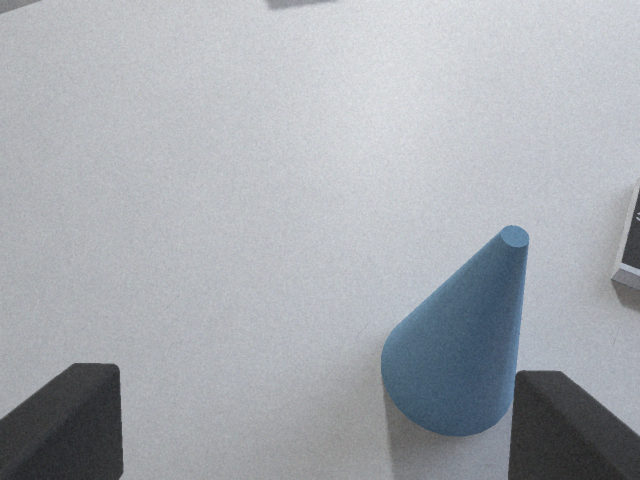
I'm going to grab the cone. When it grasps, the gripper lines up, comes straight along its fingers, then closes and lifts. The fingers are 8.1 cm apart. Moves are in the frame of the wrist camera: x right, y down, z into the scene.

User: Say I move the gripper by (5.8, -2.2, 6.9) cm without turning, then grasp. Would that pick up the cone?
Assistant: No.

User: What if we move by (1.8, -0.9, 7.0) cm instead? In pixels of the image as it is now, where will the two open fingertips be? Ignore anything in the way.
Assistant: (253, 321) and (487, 325)

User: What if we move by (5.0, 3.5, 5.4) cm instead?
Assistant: (348, 471) and (605, 475)
